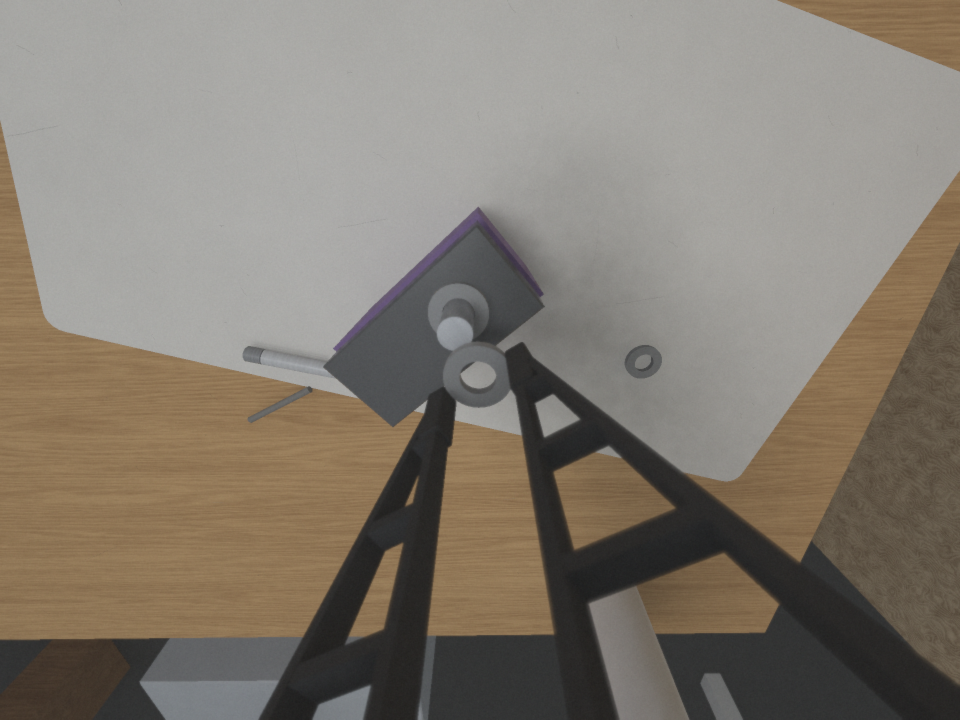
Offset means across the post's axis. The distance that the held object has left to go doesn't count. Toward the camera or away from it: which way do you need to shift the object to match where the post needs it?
Toward
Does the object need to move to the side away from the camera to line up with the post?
No
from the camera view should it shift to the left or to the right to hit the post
to the left
